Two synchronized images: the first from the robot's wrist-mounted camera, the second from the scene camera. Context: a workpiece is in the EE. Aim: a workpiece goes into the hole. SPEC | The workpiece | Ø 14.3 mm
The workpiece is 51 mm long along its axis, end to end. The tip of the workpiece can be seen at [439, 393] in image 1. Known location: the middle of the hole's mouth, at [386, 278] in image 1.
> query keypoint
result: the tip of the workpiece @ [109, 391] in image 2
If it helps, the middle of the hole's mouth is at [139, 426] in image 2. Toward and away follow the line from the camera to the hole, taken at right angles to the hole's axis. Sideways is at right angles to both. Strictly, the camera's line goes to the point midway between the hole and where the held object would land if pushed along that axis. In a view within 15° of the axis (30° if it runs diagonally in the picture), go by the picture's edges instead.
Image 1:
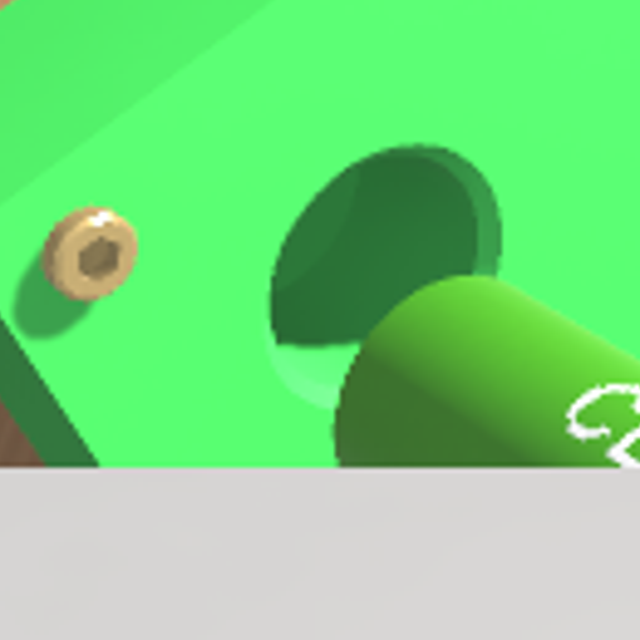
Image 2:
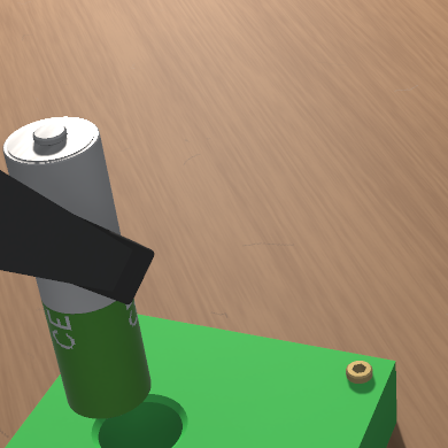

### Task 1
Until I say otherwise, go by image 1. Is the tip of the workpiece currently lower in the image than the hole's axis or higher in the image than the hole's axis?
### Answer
Lower
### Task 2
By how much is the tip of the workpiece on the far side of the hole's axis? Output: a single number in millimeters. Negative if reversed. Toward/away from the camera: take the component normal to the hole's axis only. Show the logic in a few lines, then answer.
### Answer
Image 1: tip at [439, 393], hole at [386, 278]
Image 2: tip at [109, 391], hole at [139, 426]
Let g be the gap along the axis, d the offset away from image 1's camera, and s the offset downward in image 1
s ≈ 3.7 mm
In image 1 it looks 6.0 mm out along the axis: 0.69 g + 0.73 d - 0.01 s = 6.0
In image 2 it looks -3.9 mm across the axis (right is positive): 0.98 d - 0.21 s = -3.9
Solving: g = 12.1 mm, d = -3.2 mm
Answer: -3.2
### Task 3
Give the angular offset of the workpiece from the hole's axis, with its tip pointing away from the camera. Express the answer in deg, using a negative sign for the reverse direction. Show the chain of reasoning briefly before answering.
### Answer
Tip at [439, 393]
10 mm back along its center line: [549, 465]
If it were straight, that would be at [550, 471]
The difference has a component of 4.0 px closer to the camera
At about 12.52 px/mm, that's 4.0 / 12.52 = 0.3 mm
Its tail end leans asin(0.3 / 10) = 2° that way, so its tip points farther from the camera
Answer: 2
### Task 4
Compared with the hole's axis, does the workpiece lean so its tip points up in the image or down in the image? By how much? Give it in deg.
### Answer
1° down
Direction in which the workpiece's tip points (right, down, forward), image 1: [-0.68, -0.29, 0.67]
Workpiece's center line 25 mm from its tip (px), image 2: [82, 273]
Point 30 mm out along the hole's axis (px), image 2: [115, 294]
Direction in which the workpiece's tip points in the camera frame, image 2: [0.06, 0.84, 0.54]
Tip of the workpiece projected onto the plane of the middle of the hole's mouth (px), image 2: [119, 442]
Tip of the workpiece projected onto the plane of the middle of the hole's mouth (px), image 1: [317, 308]
